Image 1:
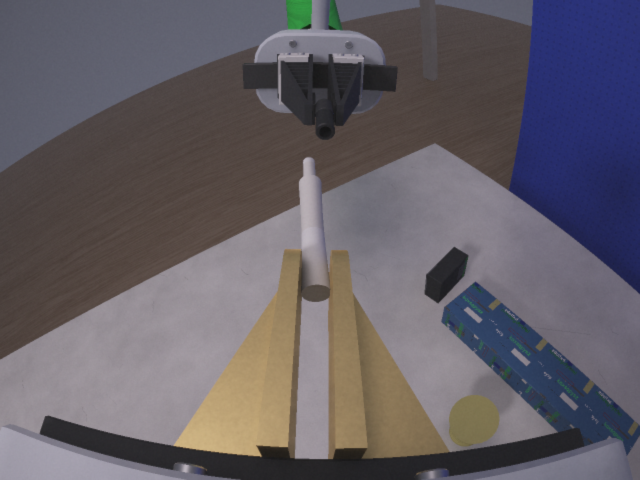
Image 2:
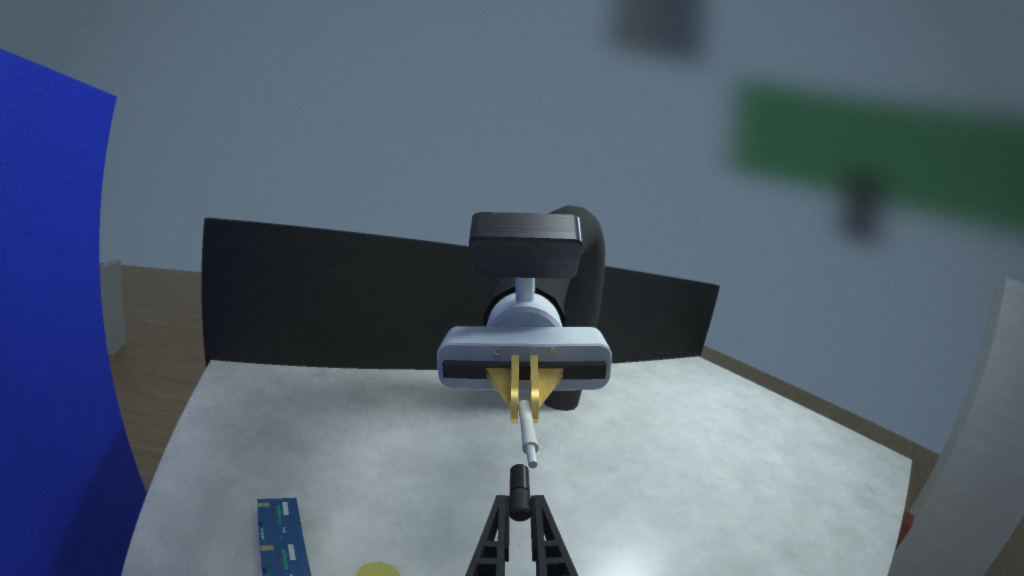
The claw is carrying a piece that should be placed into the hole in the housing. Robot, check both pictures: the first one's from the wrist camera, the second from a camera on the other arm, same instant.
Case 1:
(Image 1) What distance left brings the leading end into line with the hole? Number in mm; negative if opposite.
-5.8
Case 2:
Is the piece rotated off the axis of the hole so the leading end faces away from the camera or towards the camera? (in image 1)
towards
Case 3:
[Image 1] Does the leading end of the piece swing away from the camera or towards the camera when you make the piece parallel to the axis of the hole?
away
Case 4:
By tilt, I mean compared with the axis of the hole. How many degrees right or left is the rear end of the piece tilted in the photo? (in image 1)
2° right.
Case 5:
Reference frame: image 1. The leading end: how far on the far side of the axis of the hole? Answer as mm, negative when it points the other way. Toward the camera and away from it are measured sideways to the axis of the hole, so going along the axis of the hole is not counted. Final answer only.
5.7
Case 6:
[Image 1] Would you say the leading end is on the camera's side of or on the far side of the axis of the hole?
far side
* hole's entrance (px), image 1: (325, 132)
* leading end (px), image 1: (308, 161)
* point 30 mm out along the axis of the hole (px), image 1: (328, 180)
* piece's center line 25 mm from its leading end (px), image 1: (311, 211)
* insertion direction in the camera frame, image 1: [-0.01, -0.70, 0.72]
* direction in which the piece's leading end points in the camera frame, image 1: [-0.05, -0.72, 0.69]
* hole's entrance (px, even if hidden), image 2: (519, 470)
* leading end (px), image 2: (532, 464)
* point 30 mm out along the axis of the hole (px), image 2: (518, 427)
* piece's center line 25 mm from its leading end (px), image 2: (528, 433)
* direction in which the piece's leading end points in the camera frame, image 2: [0.04, 0.16, -0.99]
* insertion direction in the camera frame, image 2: [0.00, 0.20, -0.98]
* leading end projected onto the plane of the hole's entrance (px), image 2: (534, 481)
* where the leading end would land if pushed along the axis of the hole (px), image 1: (309, 146)
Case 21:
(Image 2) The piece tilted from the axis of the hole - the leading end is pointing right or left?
right
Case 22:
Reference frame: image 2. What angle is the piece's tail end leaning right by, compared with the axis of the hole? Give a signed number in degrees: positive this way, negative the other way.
-2
